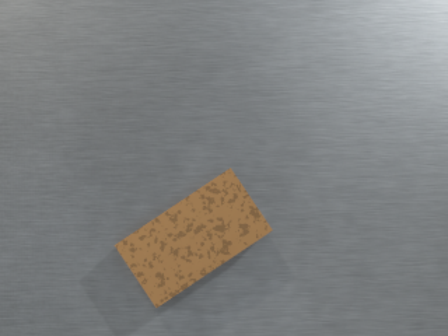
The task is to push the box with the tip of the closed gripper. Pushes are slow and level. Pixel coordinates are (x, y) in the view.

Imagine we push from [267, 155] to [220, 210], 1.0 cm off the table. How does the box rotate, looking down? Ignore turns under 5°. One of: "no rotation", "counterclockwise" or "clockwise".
no rotation
